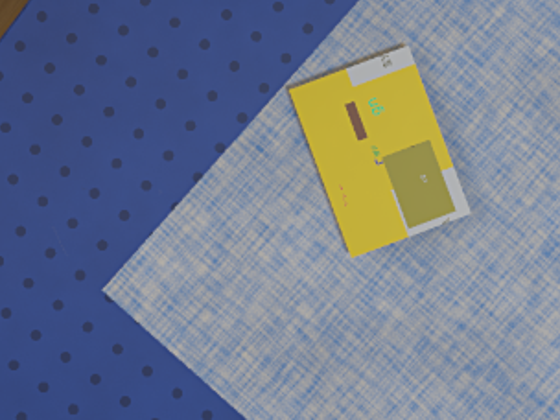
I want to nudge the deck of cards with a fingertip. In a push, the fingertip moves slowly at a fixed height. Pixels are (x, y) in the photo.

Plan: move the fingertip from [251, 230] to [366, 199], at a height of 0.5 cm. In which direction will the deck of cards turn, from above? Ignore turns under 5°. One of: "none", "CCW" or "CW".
CCW
